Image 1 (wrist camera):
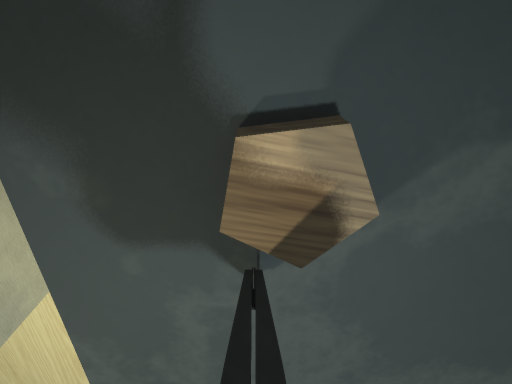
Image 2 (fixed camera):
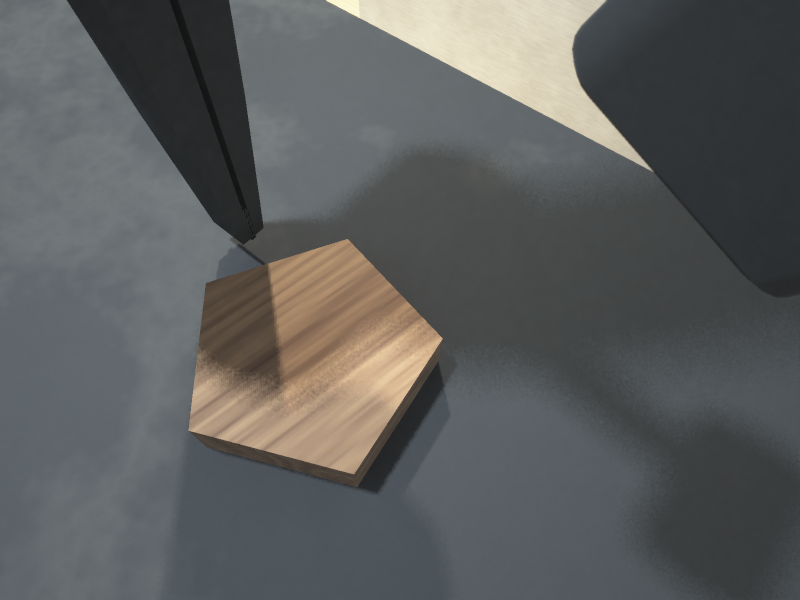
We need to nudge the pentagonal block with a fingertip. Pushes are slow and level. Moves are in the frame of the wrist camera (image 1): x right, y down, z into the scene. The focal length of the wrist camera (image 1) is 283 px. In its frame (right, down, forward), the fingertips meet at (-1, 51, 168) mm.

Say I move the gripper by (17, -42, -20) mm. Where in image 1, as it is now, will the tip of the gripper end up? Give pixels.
(285, 208)

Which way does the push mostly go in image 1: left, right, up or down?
up

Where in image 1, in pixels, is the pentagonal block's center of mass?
(294, 192)

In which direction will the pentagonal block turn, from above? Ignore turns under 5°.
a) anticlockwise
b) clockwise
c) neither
c
